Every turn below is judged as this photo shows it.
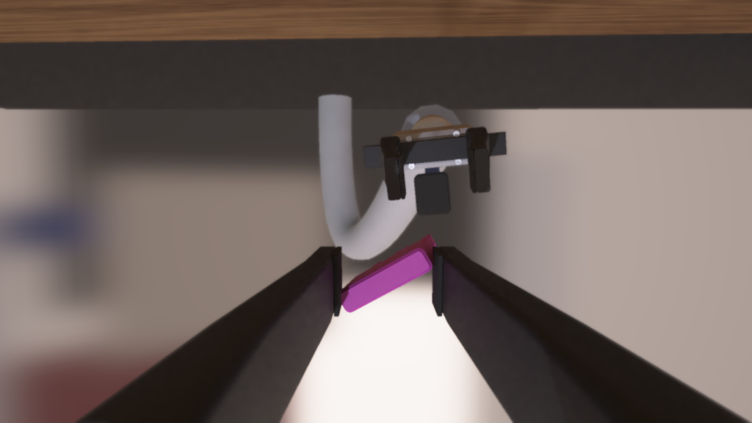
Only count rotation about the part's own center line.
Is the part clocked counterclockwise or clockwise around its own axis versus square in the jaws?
counterclockwise
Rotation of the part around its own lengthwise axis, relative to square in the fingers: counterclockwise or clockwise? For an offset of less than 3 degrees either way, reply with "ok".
counterclockwise
